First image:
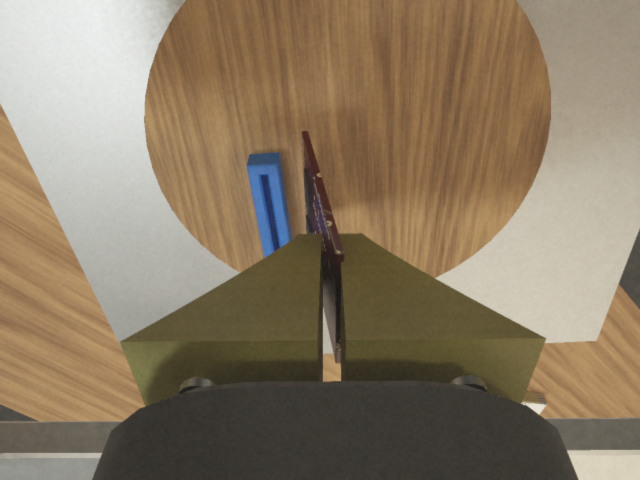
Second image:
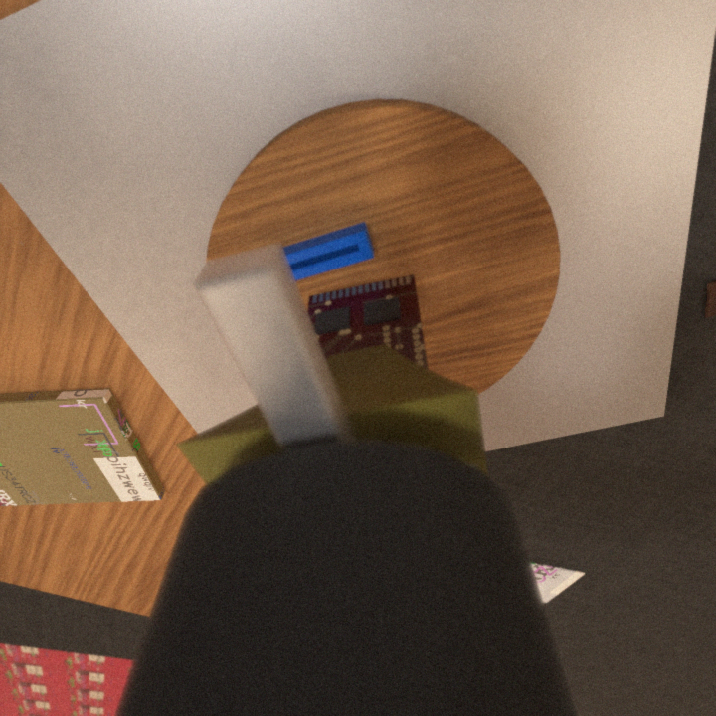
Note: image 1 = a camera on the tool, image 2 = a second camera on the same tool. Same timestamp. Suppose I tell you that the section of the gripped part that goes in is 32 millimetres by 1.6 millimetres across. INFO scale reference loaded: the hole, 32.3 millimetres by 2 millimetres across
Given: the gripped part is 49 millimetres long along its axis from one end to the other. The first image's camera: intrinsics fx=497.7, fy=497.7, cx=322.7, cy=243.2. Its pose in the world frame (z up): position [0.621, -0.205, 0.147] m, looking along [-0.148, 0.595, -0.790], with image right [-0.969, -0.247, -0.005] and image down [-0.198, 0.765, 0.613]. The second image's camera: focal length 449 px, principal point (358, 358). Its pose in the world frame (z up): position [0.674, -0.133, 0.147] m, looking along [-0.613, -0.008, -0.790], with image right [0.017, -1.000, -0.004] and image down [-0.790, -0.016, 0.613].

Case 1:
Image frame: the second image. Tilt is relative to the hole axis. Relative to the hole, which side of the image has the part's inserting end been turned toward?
Left
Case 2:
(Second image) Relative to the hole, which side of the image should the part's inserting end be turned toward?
Right
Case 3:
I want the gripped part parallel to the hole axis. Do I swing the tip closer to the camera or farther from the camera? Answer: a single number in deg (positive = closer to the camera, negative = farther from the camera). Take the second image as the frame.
-9
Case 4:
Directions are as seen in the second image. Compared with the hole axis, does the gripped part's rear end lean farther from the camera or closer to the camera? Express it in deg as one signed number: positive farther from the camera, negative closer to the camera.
9
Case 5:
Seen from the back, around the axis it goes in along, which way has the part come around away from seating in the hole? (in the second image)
Clockwise
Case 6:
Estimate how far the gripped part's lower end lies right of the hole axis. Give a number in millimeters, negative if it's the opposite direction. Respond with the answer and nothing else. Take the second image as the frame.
16.9
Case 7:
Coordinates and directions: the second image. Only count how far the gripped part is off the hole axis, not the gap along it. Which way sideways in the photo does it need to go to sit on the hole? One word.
left
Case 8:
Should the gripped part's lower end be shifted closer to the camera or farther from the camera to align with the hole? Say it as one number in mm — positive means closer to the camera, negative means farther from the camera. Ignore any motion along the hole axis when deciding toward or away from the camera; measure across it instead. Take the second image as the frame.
5.0
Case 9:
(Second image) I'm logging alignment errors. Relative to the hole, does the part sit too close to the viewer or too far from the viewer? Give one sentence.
It sits too far from the viewer.
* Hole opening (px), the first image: (272, 223)
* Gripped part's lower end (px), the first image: (306, 183)
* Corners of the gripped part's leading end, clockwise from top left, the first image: (301, 130), (307, 130), (311, 229), (306, 229)
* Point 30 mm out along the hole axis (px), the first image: (261, 294)
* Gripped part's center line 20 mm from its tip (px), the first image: (317, 227)
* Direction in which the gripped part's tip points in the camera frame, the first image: [-0.16, -0.63, 0.76]
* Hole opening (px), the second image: (305, 264)
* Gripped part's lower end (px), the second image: (361, 287)
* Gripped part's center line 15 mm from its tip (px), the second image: (361, 321)
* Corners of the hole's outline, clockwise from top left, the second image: (253, 276), (357, 245), (359, 251), (256, 282)
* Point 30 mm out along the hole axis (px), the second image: (293, 321)
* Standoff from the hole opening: 0.7 mm
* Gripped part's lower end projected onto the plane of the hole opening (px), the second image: (361, 285)
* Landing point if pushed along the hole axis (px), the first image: (306, 182)
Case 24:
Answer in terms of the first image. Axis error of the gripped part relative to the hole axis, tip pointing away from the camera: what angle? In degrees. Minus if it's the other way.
0
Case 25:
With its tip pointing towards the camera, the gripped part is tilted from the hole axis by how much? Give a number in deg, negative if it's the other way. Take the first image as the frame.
0
